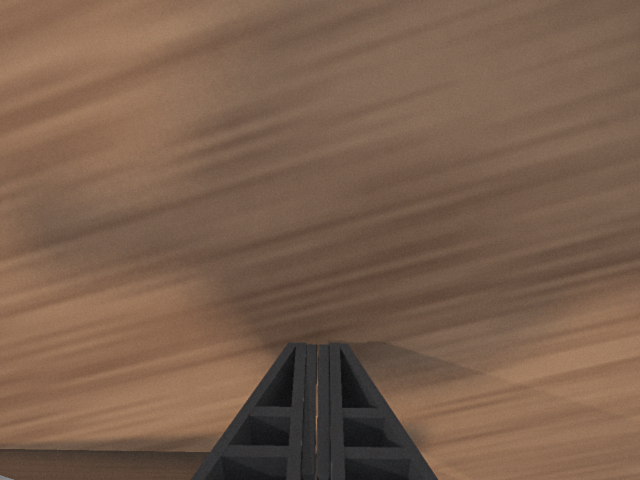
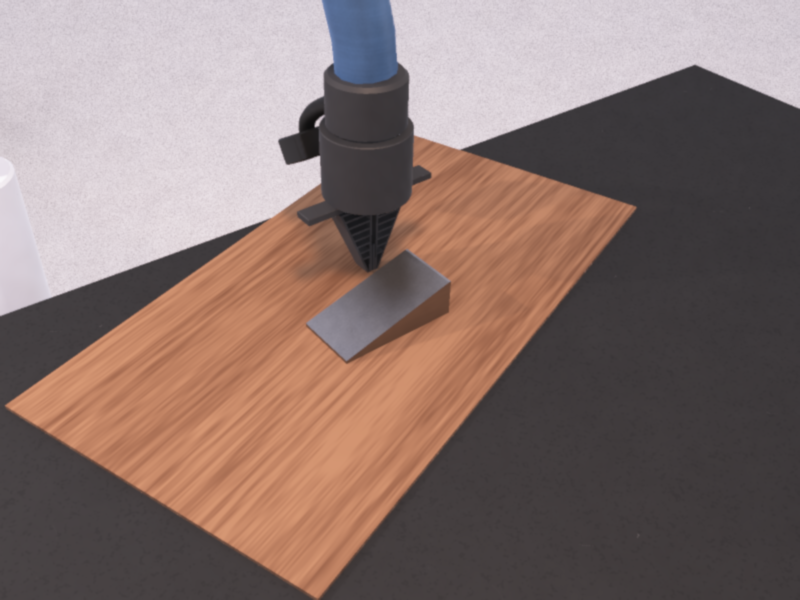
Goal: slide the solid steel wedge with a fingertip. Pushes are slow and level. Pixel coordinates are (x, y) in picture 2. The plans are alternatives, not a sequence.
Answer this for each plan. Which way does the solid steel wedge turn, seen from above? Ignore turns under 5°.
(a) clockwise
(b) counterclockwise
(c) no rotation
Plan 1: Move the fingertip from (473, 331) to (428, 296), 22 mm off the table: b
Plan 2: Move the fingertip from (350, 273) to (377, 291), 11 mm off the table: c
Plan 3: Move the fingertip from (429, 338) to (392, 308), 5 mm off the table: c
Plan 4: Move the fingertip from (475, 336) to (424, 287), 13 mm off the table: b
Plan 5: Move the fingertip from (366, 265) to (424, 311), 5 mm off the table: a
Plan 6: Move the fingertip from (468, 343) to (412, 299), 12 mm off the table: b
